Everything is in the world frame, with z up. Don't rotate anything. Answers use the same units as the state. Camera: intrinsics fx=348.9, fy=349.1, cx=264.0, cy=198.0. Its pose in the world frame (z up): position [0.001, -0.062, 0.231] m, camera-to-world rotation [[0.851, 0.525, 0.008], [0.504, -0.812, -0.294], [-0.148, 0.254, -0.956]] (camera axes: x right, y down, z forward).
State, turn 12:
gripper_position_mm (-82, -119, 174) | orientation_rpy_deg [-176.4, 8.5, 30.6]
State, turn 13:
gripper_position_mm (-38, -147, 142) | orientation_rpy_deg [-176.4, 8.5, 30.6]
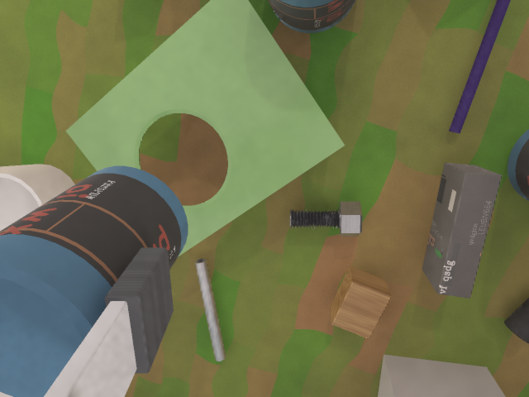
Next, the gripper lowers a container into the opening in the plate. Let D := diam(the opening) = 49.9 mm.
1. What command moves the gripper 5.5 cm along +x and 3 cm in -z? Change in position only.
(55, 0, -30)
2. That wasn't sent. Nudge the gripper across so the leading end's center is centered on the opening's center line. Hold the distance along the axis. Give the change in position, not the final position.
(-4, 18, 0)
